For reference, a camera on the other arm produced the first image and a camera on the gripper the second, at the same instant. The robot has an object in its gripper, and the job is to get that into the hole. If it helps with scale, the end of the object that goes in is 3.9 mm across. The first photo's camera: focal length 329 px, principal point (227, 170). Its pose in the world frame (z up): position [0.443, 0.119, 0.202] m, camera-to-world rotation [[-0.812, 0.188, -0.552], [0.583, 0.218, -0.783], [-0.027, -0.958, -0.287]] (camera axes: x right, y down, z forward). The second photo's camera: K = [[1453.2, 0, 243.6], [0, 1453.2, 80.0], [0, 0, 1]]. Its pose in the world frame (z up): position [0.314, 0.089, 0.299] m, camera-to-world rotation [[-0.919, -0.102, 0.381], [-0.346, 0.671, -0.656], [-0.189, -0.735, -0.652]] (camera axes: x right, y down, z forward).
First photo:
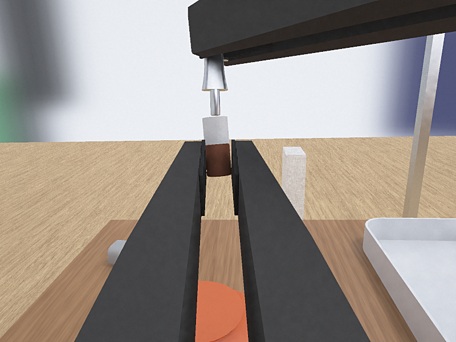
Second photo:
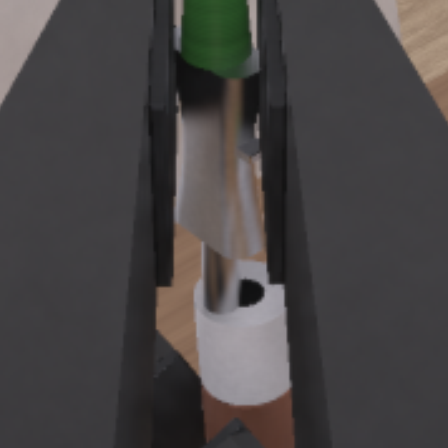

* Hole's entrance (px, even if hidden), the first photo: (214, 117)
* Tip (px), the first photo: (215, 115)
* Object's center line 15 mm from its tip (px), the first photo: (214, 77)
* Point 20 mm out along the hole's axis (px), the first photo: (210, 67)
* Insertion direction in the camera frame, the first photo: [0.08, 0.99, 0.09]
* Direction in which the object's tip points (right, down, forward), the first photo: [0.03, 1.00, 0.07]
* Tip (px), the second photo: (221, 301)
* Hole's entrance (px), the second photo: (243, 292)
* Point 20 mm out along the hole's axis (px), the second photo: (233, 133)
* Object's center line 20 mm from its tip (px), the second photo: (218, 145)
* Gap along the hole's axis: 0.6 mm
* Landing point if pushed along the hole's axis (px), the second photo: (222, 306)
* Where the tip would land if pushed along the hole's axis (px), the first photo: (215, 116)
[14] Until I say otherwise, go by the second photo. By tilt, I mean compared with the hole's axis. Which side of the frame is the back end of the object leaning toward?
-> Right
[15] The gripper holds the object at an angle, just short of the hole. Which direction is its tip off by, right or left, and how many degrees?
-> Left, 2 degrees
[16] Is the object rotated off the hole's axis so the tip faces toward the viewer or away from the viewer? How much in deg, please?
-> 2° away
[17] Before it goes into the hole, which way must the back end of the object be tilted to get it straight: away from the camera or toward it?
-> The back end must be tilted 2° away from the camera.
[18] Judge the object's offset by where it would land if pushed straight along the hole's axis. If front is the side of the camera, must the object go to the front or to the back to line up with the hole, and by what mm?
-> To the back, 1.9 mm.
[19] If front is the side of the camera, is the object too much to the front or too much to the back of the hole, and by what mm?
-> Too much to the front, 1.9 mm.
